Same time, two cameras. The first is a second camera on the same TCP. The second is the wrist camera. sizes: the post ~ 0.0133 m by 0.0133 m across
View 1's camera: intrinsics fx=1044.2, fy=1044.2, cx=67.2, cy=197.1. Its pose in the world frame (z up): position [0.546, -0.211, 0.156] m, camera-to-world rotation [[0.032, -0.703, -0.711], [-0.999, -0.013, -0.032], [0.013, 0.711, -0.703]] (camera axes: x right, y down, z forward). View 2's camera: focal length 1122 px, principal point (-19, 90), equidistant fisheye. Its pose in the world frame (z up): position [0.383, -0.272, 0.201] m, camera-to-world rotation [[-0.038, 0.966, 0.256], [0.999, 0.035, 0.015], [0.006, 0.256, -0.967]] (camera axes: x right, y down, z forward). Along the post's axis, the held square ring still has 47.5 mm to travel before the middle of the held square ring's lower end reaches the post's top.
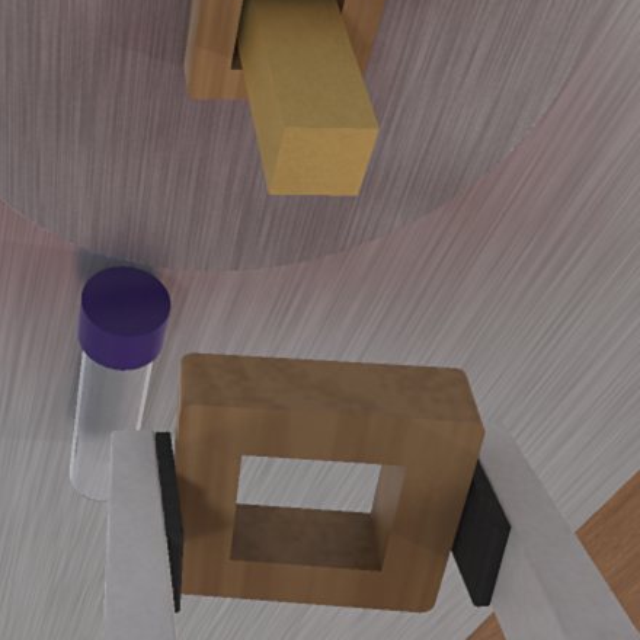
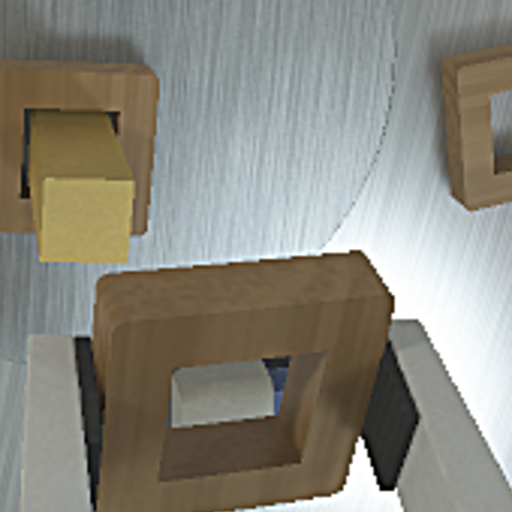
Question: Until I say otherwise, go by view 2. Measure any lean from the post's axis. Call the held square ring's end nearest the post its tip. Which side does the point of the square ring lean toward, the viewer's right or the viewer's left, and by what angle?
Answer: The viewer's left, 2°
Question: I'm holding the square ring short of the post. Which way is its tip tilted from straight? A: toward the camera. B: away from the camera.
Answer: A
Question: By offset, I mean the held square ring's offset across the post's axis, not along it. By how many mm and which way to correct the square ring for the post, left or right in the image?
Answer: 10.1 mm left
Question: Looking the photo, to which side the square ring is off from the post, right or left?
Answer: Right
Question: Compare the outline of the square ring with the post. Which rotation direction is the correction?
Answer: Clockwise
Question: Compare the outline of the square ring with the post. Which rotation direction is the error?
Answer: Counterclockwise
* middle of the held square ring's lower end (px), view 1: (306, 458)
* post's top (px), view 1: (322, 162)
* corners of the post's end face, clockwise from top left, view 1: (284, 127), (379, 128), (357, 195), (268, 194)
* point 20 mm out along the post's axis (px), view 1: (350, 267)
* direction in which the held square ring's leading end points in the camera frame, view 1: [0.10, -0.54, 0.83]
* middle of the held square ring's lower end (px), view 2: (220, 369)
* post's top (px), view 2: (86, 221)
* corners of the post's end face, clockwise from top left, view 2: (44, 178), (134, 180), (127, 263), (39, 261)
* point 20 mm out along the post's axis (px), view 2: (100, 277)
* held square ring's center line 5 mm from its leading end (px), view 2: (232, 399)
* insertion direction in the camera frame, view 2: [-0.01, -0.26, 0.97]
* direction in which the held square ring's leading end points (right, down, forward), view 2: [-0.11, -0.45, 0.88]
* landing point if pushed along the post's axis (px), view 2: (156, 215)
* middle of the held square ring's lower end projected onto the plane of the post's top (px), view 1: (249, 168)
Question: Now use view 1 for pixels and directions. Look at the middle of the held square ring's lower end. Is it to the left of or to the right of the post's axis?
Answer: left
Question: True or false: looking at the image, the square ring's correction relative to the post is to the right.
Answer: True
